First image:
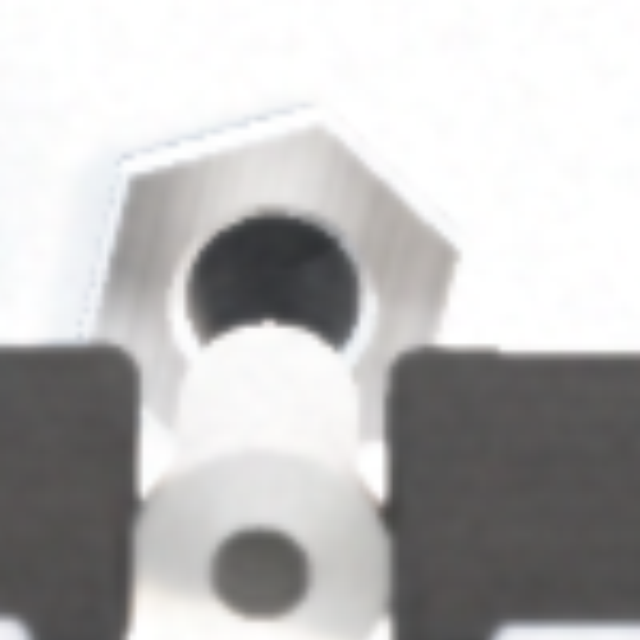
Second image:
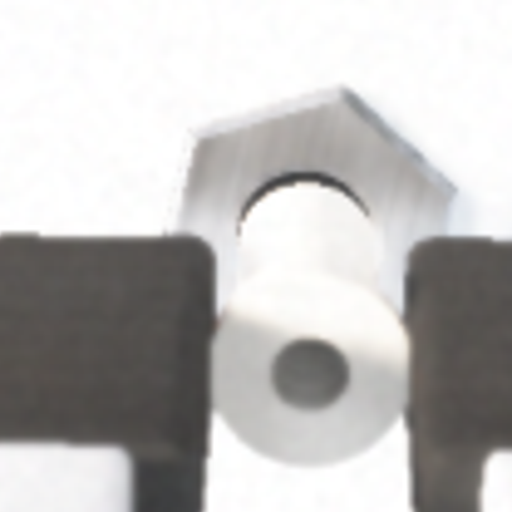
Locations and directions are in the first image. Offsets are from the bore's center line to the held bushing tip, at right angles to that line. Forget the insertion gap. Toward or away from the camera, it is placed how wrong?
Too far away from the camera
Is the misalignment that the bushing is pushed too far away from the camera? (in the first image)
Yes
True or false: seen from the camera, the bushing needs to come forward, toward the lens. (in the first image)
True
